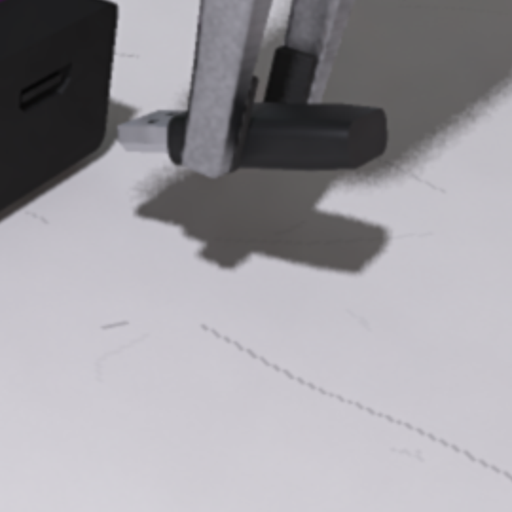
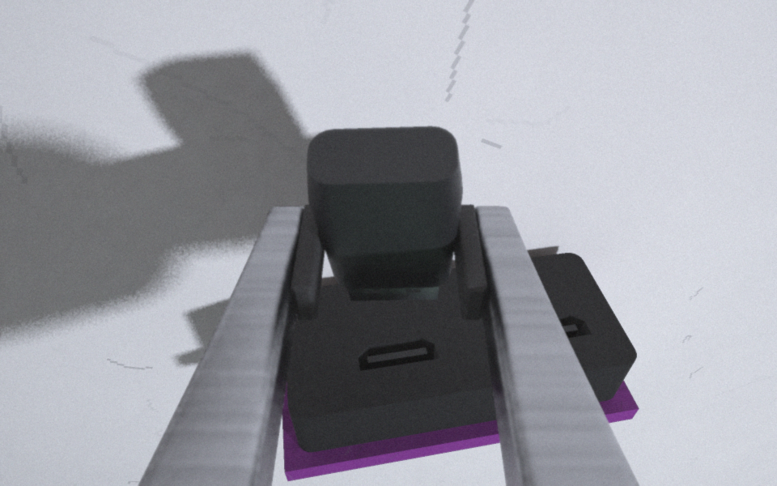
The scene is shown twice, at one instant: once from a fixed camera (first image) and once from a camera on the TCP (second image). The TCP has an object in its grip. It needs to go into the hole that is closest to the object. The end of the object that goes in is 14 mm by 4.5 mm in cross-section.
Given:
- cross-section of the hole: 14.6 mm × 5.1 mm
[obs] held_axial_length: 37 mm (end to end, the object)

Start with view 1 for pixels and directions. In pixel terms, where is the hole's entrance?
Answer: (45, 89)
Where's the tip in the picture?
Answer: (139, 131)
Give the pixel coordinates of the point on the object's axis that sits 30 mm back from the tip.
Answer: (321, 136)
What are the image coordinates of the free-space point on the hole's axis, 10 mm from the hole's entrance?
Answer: (97, 109)
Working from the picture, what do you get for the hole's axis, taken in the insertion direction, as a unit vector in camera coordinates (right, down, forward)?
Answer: [-0.77, -0.31, 0.56]
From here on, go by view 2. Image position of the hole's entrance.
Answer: (397, 352)
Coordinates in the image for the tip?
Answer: (394, 287)
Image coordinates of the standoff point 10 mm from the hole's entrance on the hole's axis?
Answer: (397, 321)
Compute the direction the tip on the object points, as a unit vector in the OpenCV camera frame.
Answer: [0.04, 0.45, 0.89]
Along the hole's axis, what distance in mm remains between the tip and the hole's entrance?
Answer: 17.7 mm
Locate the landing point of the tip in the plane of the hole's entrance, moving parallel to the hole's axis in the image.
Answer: (393, 347)
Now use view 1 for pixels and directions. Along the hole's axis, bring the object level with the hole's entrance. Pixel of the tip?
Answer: (46, 95)
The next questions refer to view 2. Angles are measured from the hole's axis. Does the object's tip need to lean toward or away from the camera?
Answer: It needs to lean toward the camera.
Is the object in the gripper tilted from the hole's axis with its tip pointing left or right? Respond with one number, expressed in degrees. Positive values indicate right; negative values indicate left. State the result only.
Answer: 2
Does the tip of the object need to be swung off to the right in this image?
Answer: No.
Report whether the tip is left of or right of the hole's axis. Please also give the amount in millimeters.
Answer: Left, 0.7 mm
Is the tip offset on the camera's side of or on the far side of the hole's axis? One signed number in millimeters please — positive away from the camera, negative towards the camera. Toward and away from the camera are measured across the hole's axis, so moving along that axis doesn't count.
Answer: 1.1
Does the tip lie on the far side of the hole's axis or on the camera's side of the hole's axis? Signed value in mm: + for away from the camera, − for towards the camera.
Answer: 1.1
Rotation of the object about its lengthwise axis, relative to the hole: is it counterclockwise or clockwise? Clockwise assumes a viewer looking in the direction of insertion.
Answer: Clockwise
